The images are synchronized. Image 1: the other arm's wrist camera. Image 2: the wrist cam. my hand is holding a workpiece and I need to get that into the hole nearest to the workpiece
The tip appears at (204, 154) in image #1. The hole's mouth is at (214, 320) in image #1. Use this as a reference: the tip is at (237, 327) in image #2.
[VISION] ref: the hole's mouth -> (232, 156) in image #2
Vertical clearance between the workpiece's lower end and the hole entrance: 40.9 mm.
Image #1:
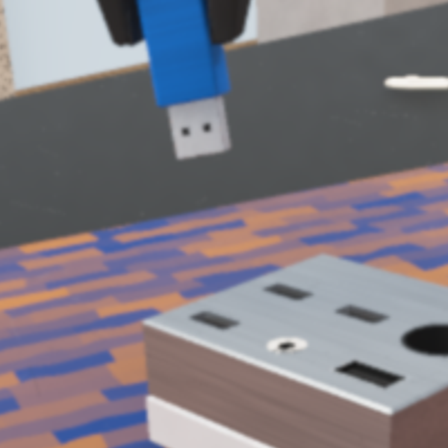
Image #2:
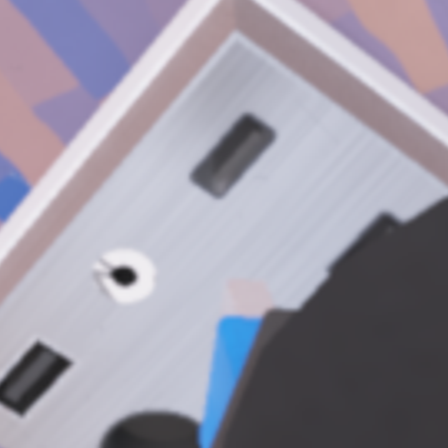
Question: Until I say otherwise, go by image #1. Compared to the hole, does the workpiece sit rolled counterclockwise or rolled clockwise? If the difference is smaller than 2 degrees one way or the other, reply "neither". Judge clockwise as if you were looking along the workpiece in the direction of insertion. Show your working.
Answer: Across its tip, its midline runs from (180, 158) to (228, 149)
Matched to the hole, that would run from (187, 155) to (220, 152)
So it's rolled about 30° counterclockwise
So: Counterclockwise
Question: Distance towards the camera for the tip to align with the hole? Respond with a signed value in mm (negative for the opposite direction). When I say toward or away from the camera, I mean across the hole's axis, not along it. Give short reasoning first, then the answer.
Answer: Image #1: tip at (204, 154), hole at (214, 320)
Image #2: tip at (237, 327), hole at (232, 156)
Let g be the gap along the axis, d the offset away from image #1's camera, and s the offset to the right in image #1
s ≈ -0.1 mm
In image #1 it looks 38.1 mm out along the axis: 0.93 g + 0.36 d = 38.1
In image #2 it looks -0.2 mm across the axis (right is positive): 0.99 d + 0.15 s = -0.2
Solving: g = 41.0 mm, d = -0.2 mm
So: -0.2
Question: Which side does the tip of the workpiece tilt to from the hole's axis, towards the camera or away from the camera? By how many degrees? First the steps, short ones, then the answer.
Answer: If it were straight, the workpiece would be seen about 76° from end-on
It's seen about 86° from end-on
Its rear end leans 86 - 76 = 10° away from the camera, so its tip points towards the camera
So: Towards, 10 degrees
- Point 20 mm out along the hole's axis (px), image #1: (209, 241)
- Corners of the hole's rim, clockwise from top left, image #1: (190, 317), (205, 311), (238, 323), (223, 329)
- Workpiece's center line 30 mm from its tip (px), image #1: (179, 15)
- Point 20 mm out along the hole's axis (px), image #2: (235, 229)
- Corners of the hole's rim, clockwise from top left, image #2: (246, 114), (274, 134), (219, 196), (191, 177)
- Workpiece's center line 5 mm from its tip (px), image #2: (245, 348)
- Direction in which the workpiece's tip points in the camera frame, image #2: [-0.13, -0.22, 0.97]
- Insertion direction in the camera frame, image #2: [0.00, -0.37, 0.93]
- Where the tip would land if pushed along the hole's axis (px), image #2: (231, 155)
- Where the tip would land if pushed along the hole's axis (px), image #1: (213, 320)
